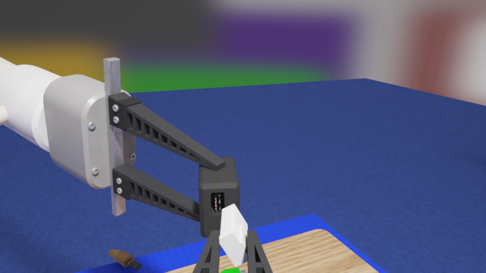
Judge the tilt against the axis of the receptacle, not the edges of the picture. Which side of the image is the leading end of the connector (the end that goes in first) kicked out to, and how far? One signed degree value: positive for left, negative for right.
-5°

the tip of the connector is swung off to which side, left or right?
right

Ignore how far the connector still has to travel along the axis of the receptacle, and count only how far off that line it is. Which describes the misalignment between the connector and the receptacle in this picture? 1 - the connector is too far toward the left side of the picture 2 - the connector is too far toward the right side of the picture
2

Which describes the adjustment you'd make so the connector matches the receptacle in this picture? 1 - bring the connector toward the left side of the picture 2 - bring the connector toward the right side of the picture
1

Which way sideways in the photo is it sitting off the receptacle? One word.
right

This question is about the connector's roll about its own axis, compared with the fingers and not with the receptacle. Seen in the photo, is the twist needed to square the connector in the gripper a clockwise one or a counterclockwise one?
It's a clockwise twist.

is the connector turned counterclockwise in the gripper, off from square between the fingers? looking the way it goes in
yes

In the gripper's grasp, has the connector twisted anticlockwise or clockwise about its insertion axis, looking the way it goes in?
Anticlockwise

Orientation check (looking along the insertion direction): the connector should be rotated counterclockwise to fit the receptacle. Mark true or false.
False

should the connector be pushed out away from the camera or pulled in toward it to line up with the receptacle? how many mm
pushed out away from the camera, 5.9 mm
